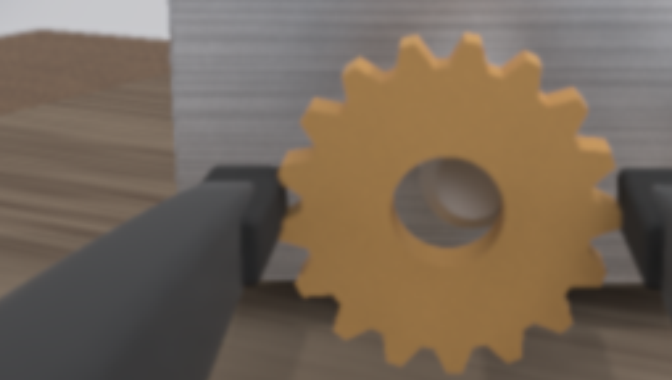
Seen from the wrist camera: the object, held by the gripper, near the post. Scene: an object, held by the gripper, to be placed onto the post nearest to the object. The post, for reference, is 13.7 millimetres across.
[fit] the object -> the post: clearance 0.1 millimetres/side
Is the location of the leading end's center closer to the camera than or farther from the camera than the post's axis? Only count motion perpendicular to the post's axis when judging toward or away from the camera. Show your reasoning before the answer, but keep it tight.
Leading end at (447, 195), post at (472, 182)
Gap along the axis ≈ 0.2 mm
Pushed straight on, it lands at (447, 195)
Its miss has a component of 12.9 px farther from the camera
Scale that way ≈ 7.58 px/mm
Offset = 12.9 / 7.58 = 1.7 mm
So: Farther

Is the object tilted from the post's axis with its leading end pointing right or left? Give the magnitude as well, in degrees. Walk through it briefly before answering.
Leading end at (447, 195)
10 mm back along its center line: (447, 218)
If it were straight, that would be at (447, 218)
The difference has a component of 0.2 px left
At about 8.36 px/mm, that's 0.2 / 8.36 = 0.0 mm
Its rear end leans asin(0.0 / 10) = 0° that way
So: 0°
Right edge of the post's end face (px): (510, 181)
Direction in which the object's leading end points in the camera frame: [0.04, -0.22, 0.98]
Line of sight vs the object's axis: 16°
